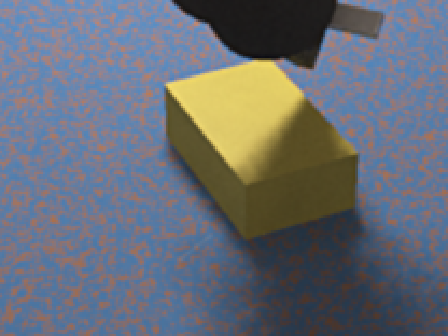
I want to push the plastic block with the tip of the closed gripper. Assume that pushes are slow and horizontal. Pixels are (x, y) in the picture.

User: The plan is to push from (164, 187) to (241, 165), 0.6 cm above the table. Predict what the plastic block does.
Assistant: It slides along with almost no turn.
